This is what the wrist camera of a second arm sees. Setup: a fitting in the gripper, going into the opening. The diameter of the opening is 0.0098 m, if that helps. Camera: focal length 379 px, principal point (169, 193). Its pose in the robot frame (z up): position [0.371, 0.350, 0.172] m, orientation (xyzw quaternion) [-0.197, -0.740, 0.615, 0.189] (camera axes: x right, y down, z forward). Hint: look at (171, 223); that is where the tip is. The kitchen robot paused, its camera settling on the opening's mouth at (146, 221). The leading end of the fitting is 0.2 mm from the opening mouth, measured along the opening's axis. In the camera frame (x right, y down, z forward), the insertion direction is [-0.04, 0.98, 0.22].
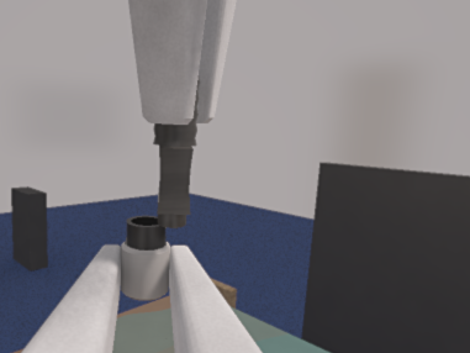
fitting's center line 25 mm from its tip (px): (174, 143)
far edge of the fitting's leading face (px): (171, 220)
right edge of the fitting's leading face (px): (185, 224)
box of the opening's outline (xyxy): [130, 216, 161, 225]
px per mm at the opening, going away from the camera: 0.9
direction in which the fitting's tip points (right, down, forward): [-0.04, 0.98, 0.22]
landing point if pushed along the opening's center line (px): (171, 224)
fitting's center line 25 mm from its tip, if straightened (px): (174, 143)
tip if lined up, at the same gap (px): (146, 220)
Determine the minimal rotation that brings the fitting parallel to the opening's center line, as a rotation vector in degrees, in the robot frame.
[0, 0, 0]
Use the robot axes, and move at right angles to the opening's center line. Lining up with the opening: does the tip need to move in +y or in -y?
-y
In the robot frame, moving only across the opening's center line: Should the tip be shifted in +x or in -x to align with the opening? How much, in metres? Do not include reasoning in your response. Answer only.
+x, 0.0055 m
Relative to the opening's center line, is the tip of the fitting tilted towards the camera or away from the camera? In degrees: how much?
0°
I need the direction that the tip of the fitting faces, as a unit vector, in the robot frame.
[-0.03, -0.04, -1.00]
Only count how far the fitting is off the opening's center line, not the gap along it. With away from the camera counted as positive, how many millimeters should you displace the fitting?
2.7 mm
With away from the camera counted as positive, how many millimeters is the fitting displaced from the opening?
-2.7 mm
